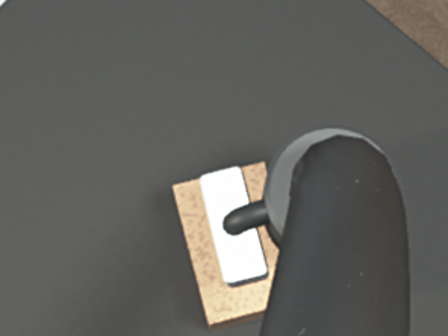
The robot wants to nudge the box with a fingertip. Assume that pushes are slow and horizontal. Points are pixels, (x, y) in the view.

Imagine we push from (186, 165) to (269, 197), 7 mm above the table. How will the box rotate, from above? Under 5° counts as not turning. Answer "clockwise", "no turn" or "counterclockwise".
clockwise
